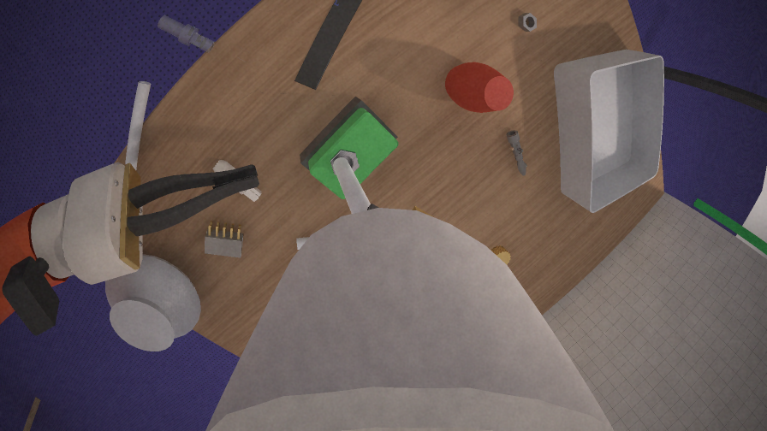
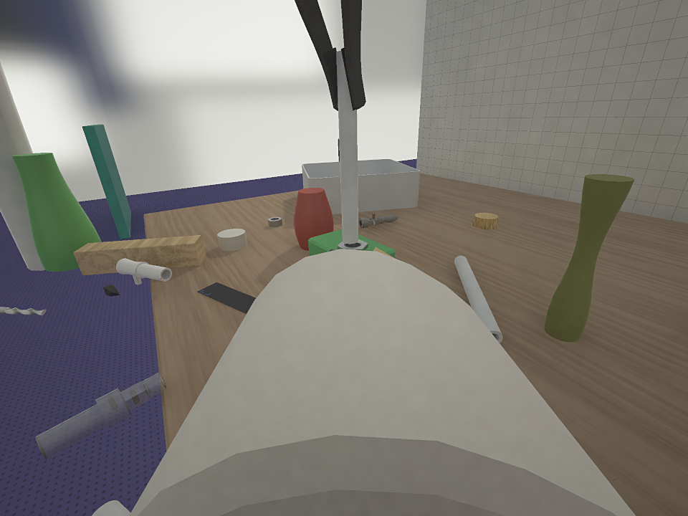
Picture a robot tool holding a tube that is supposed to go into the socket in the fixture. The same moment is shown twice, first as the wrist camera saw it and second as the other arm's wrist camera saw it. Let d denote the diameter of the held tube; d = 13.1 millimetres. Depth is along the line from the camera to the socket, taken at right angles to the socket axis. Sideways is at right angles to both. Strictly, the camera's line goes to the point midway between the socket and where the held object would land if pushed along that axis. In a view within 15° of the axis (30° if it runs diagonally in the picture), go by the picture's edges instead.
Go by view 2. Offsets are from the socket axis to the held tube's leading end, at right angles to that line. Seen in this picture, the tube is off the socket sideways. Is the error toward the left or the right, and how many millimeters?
Toward the left, 2 mm

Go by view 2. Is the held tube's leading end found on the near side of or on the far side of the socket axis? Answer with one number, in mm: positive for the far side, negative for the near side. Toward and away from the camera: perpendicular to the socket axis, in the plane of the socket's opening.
-4

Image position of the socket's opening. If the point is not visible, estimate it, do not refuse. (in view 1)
(345,164)

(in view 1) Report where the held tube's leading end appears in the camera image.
(340,164)

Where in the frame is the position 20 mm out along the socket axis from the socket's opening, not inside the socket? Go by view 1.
(349,172)

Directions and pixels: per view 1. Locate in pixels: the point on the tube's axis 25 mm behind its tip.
(345,175)

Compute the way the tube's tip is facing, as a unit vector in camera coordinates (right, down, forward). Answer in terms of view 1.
[-0.26, -0.46, 0.85]

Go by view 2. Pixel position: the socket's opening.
(352,244)

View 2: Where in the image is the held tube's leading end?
(350,240)

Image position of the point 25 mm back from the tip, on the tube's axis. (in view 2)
(349,211)

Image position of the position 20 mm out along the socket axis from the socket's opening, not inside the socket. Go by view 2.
(352,221)

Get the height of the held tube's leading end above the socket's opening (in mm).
5

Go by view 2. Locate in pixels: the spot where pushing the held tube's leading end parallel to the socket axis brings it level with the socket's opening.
(350,246)

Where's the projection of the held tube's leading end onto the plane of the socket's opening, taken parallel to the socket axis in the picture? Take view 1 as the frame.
(340,163)
